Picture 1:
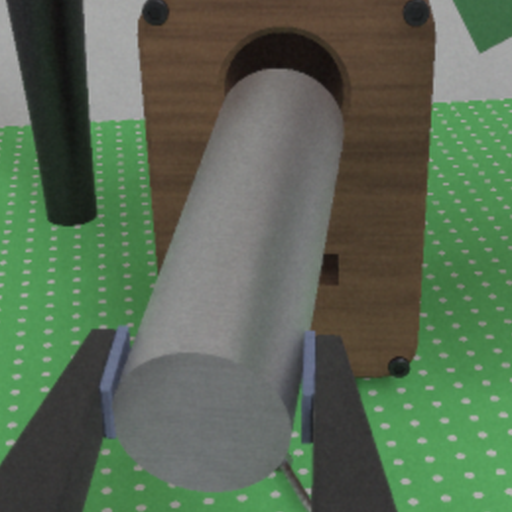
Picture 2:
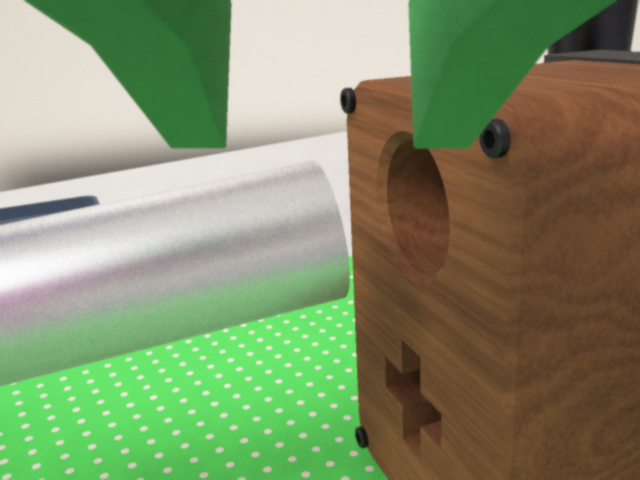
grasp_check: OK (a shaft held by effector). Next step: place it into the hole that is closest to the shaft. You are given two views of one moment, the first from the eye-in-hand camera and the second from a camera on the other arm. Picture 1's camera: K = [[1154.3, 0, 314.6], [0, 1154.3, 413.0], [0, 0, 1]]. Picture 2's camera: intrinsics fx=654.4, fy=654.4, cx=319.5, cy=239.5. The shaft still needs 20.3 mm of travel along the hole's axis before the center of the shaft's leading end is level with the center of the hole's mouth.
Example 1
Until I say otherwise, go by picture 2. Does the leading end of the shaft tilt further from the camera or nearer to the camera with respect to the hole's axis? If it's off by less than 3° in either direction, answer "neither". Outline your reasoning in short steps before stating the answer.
If it were straight, the shaft would be seen about 71° from end-on
It's seen about 77° from end-on
Its rear end leans 77 - 71 = 6° further from the camera, so its leading end points nearer to the camera
So: Nearer

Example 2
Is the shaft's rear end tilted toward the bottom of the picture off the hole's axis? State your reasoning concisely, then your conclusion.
Leading end at (326, 229)
50 mm back along its center line: (91, 284)
If it were straight, that would be at (86, 270)
The difference has a component of 14.9 px toward the bottom of the picture
At about 5.04 px/mm, that's 14.9 / 5.04 = 3.0 mm
Its rear end leans asin(3.0 / 50) = 3° that way, so its leading end points toward the top of the picture
So: Yes
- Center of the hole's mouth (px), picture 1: (283, 95)
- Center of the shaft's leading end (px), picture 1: (281, 129)
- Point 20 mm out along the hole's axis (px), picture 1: (280, 122)
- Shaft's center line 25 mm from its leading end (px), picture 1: (268, 177)
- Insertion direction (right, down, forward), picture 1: [0.01, -0.56, 0.83]
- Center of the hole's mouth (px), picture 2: (409, 208)
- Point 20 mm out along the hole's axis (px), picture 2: (327, 222)
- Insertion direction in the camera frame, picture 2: [0.94, -0.16, 0.31]
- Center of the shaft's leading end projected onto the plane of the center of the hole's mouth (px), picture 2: (409, 215)
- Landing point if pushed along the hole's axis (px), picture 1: (284, 101)

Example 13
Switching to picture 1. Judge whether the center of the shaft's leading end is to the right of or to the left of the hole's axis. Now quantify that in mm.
0.3 mm right
